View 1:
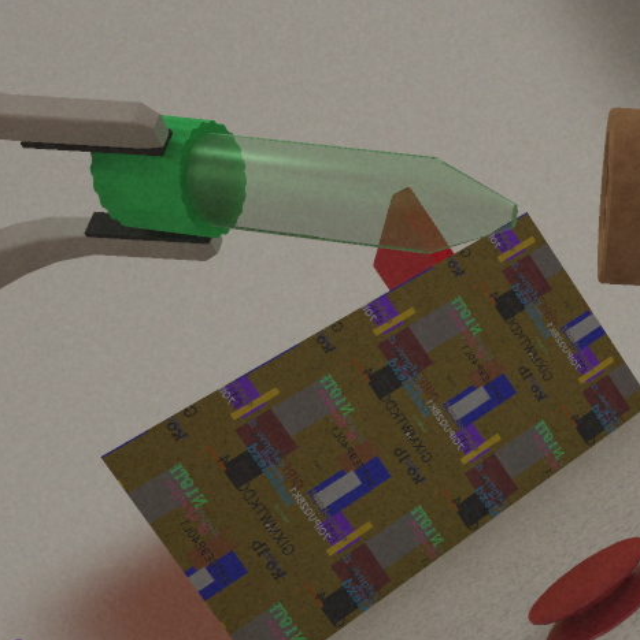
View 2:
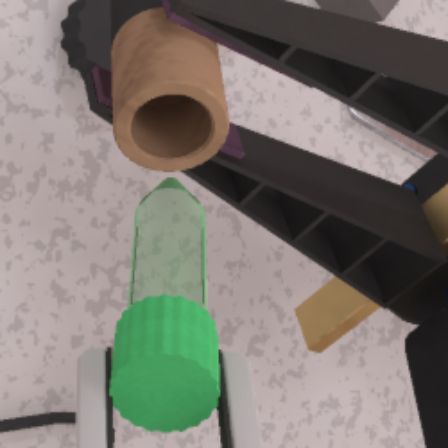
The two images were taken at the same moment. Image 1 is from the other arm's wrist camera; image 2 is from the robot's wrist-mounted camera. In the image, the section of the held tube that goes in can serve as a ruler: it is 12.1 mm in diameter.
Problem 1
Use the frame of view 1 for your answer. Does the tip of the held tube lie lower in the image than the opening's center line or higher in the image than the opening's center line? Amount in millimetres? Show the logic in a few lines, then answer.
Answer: Tip at (514, 215), opening at (603, 197)
Gap along the axis ≈ 11.1 mm
Pushed straight in, it lands at (602, 221)
Its miss has a component of 23.3 px down in the image
Scale that way ≈ 8.12 px/mm
Offset = 23.3 / 8.12 = 2.9 mm
So: 2.9 mm lower
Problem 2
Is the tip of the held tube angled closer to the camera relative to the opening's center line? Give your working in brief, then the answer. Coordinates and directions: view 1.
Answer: Tip at (514, 215)
50 mm back along its center line: (156, 173)
If it were straight, that would be at (116, 192)
The difference has a component of 35.3 px farther from the camera
At about 4.06 px/mm, that's 35.3 / 4.06 = 8.7 mm
Its tail end leans asin(8.7 / 50) = 10° that way, so its tip points closer to the camera
So: Yes
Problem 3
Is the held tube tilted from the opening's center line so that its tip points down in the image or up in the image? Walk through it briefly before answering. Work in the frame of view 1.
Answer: Tip at (514, 215)
50 mm back along its center line: (156, 173)
If it were straight, that would be at (116, 192)
The difference has a component of 21.2 px up in the image
At about 8.03 px/mm, that's 21.2 / 8.03 = 2.6 mm
Its tail end leans asin(2.6 / 50) = 3° that way, so its tip points down in the image
So: Down
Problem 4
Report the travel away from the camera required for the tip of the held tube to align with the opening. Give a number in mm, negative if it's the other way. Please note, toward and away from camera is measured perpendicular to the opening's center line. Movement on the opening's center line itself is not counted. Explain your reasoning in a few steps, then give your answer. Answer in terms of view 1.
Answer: View 1: tip at (514, 215), opening at (603, 197)
View 2: tip at (171, 184), opening at (171, 129)
Let g be the gap along the axis, d the offset away from view 1's camera, and s the offset downward in view 1
s ≈ 2.9 mm
In view 1 it looks 11.0 mm out along the axis: 1.0 g + 0.04 d = 11.0
In view 2 it looks 9.8 mm out along the axis: 0.63 g - 0.63 d + 0.46 s = 9.8
Solving: g = 11.1 mm, d = -2.3 mm
So: 2.3
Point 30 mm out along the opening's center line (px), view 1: (369, 183)
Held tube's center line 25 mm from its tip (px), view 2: (168, 267)
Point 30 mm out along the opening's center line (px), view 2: (181, 243)
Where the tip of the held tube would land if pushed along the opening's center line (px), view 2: (167, 144)
